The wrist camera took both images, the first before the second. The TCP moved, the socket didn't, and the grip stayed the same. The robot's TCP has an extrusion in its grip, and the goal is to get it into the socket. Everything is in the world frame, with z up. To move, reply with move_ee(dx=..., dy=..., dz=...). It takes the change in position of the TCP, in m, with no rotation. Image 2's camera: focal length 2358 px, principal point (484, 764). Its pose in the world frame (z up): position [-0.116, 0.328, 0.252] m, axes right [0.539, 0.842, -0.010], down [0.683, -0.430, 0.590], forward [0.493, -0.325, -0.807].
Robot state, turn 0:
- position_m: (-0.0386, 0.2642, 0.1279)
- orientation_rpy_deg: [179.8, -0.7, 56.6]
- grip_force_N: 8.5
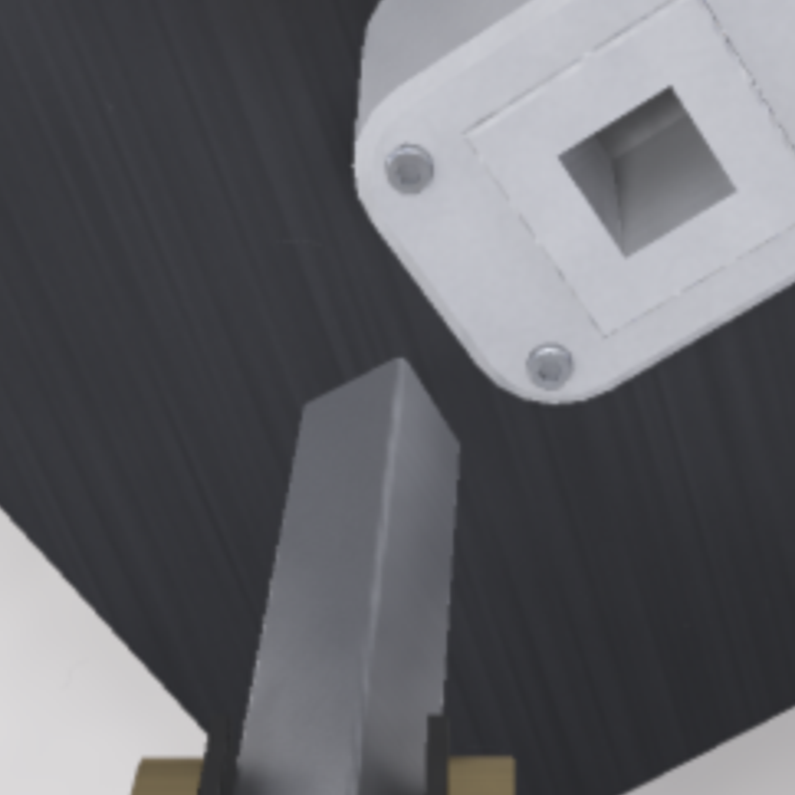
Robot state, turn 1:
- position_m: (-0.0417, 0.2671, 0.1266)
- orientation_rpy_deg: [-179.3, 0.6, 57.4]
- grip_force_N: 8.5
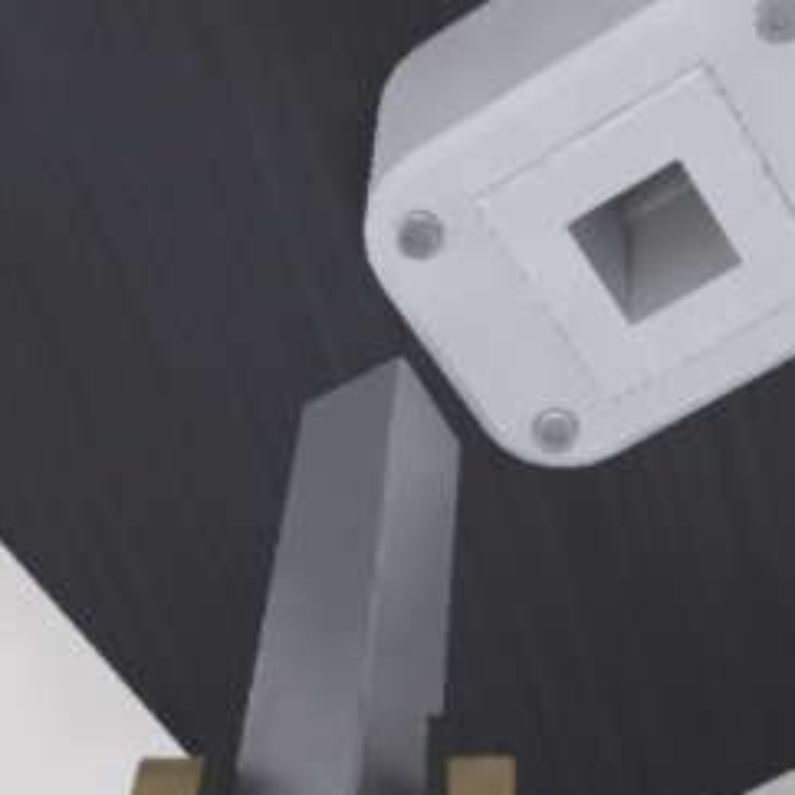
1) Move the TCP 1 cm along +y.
move_ee(dx=0.0000, dy=0.0100, dz=0.0000)
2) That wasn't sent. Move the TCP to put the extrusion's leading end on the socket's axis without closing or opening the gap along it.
move_ee(dx=-0.0019, dy=0.0277, dz=0.0000)
